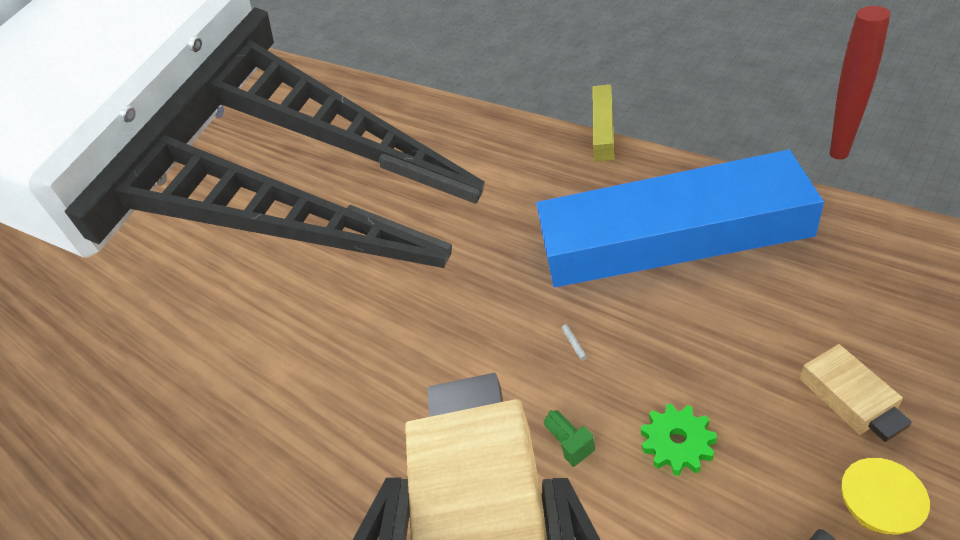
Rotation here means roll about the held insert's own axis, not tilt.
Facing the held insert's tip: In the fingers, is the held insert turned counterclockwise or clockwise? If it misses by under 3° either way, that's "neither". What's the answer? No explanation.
clockwise
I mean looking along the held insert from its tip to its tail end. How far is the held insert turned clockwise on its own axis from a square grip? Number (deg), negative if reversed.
12
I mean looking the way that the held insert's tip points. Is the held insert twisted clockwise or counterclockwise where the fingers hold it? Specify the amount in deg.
12° counterclockwise
